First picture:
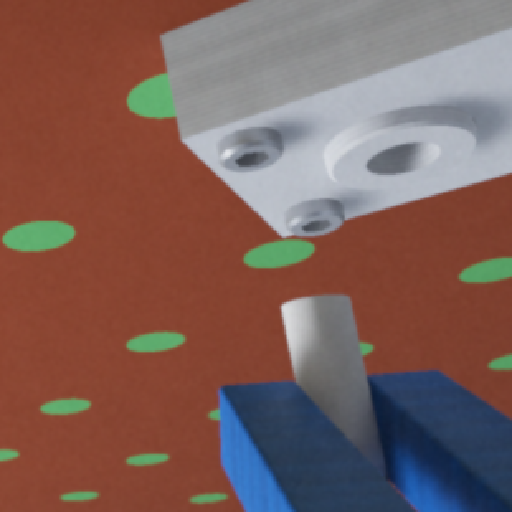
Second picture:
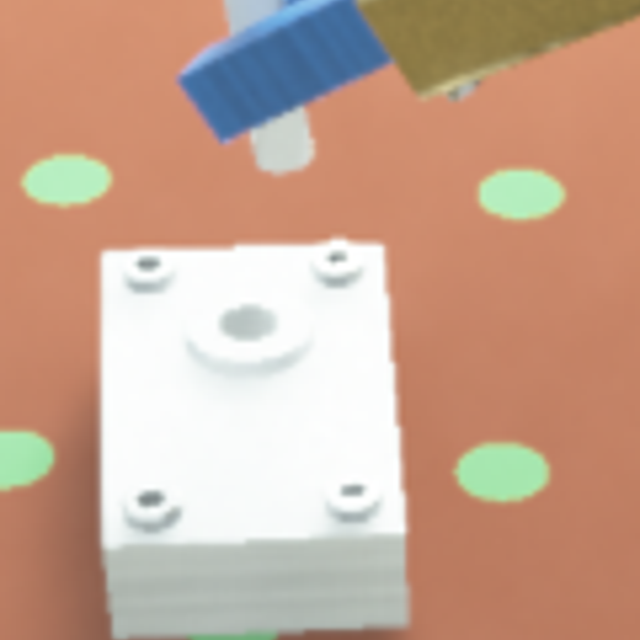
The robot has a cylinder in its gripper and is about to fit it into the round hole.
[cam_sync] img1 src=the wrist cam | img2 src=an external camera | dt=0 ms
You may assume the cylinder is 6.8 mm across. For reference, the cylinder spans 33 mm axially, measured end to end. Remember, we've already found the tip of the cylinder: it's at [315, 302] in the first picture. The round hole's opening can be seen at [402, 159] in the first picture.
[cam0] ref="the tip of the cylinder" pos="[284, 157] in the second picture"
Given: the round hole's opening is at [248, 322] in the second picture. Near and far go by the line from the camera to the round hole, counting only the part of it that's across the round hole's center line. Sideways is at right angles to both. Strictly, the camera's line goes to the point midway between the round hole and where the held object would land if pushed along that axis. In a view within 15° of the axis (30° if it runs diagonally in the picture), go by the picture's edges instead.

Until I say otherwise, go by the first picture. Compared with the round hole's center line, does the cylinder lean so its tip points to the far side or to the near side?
near side
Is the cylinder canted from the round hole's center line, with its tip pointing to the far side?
no
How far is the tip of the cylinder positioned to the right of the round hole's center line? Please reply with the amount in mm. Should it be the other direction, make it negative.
-12
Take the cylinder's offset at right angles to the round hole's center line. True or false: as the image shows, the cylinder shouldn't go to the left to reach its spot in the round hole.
True
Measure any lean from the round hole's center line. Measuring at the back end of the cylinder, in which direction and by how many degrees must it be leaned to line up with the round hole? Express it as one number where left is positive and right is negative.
-2°
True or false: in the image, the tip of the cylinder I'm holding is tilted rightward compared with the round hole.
True
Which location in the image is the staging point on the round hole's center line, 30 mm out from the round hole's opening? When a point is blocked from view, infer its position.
[482, 427]
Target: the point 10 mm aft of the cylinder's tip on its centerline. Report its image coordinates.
[334, 398]
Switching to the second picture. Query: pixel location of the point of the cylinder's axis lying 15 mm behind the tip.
[262, 43]
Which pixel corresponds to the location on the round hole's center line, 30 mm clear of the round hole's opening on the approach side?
[232, 104]
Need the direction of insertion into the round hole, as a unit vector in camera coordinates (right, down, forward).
[-0.05, 0.70, 0.72]
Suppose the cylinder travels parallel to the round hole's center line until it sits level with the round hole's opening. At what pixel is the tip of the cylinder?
[291, 266]
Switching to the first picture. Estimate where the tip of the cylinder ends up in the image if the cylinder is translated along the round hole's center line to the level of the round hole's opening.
[284, 173]
